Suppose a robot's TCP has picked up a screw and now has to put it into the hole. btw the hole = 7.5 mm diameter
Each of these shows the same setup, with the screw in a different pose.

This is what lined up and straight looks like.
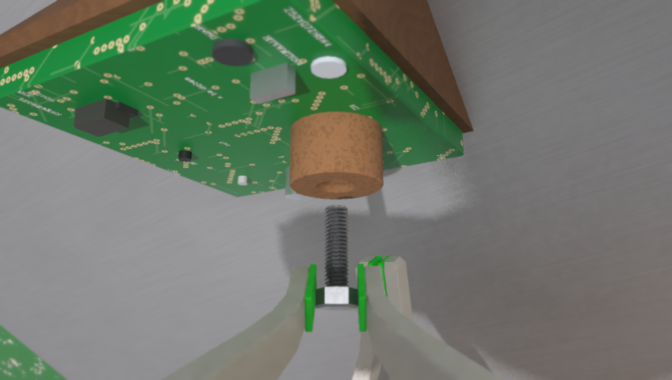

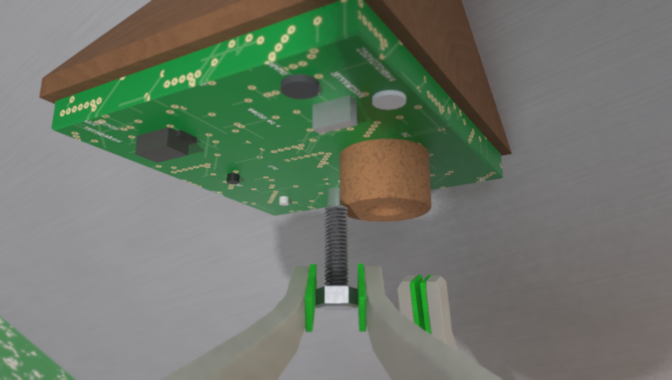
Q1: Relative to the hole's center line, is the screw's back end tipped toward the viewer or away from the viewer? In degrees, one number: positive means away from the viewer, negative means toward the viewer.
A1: 0
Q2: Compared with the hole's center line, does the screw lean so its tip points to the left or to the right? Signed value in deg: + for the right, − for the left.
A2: 0
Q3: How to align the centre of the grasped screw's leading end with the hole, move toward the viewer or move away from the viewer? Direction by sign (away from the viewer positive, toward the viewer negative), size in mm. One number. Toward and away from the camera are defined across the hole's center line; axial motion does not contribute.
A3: +6.8
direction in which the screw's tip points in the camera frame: [-0.01, -0.95, 0.31]
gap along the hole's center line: 1.1 mm

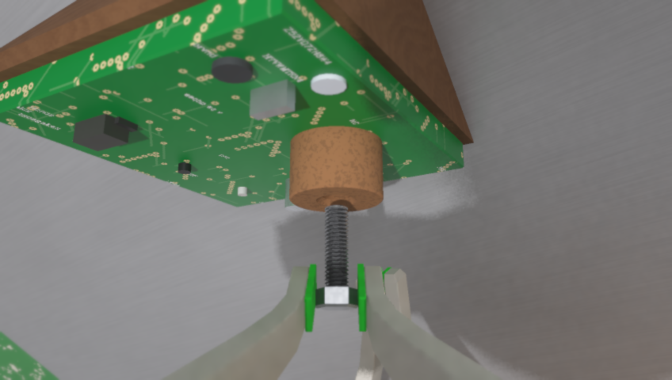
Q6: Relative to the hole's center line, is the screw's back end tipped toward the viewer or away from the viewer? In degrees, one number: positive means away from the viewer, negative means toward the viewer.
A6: 0
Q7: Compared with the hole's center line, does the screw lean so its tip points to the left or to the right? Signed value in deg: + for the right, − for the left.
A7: 0
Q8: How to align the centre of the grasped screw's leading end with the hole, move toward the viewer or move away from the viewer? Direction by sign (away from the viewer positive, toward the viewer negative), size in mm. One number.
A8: +0.6
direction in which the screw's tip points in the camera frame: [0.00, -0.96, 0.29]
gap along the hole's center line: 2.1 mm

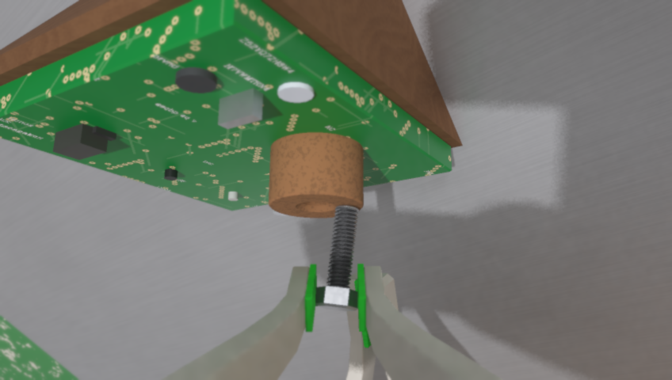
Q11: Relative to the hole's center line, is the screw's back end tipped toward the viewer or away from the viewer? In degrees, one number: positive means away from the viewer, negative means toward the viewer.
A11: +1
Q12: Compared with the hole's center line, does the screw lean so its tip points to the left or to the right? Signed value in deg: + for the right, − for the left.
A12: +6
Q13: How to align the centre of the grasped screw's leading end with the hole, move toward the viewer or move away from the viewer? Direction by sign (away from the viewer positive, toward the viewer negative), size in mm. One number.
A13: +0.6
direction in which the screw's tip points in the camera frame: [0.12, -0.95, 0.28]
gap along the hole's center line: 0.5 mm

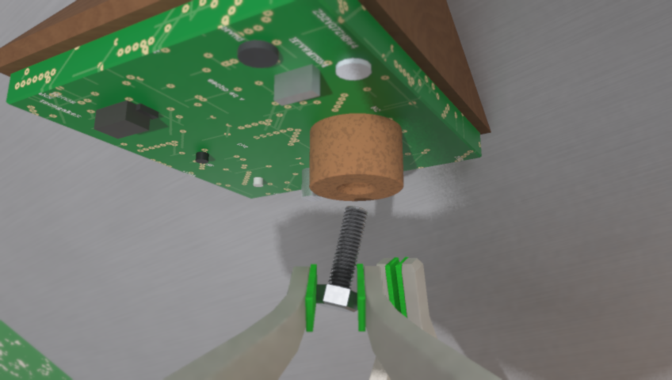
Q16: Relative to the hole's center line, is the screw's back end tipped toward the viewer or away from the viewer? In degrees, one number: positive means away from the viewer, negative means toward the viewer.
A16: 0
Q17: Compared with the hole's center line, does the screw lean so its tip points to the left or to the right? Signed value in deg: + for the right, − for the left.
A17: +13
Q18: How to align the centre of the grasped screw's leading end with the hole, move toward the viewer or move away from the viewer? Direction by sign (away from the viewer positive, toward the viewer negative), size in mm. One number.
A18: -0.3
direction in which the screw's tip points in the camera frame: [0.22, -0.94, 0.27]
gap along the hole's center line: 5.3 mm

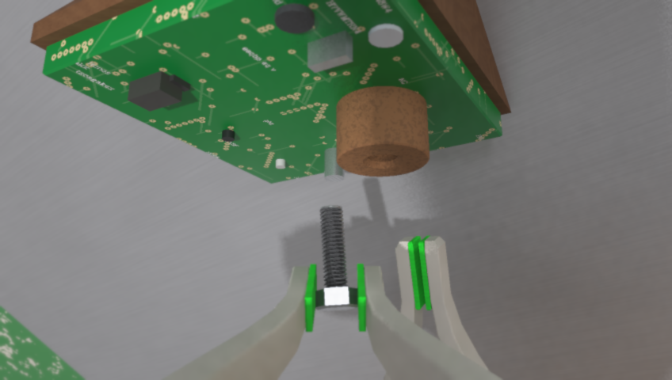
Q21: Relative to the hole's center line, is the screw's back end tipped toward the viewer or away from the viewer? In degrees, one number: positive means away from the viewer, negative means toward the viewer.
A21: +3
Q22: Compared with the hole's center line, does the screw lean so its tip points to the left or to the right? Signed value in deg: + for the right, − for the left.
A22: -3
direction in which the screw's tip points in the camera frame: [-0.06, -0.96, 0.28]
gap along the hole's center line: 12.4 mm

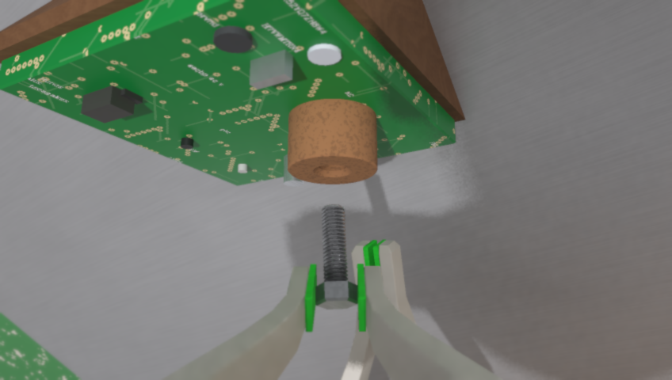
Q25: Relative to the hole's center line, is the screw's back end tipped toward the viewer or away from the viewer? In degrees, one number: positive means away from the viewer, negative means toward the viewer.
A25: -7
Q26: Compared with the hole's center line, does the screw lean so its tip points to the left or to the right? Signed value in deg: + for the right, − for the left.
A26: -2
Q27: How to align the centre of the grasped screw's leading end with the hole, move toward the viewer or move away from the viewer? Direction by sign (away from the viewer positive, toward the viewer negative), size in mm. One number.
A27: +2.7
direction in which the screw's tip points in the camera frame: [-0.04, -0.91, 0.41]
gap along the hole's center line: 10.9 mm

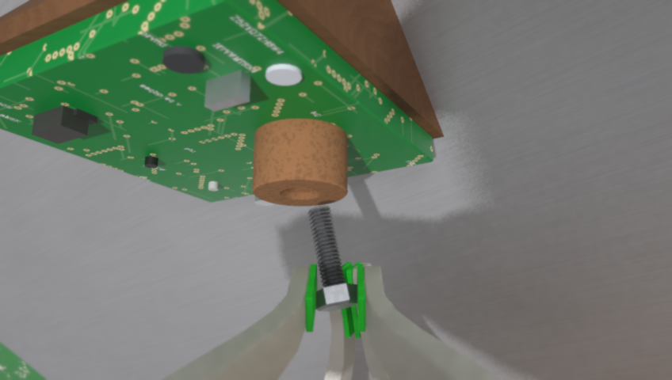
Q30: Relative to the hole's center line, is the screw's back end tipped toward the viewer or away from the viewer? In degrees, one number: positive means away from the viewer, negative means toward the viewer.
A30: -2
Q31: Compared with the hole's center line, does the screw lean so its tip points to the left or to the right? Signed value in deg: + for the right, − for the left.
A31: -11
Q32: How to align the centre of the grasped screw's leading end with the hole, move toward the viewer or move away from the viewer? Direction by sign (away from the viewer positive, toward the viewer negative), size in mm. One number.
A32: -1.3
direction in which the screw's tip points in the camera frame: [-0.20, -0.93, 0.31]
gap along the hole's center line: 3.6 mm
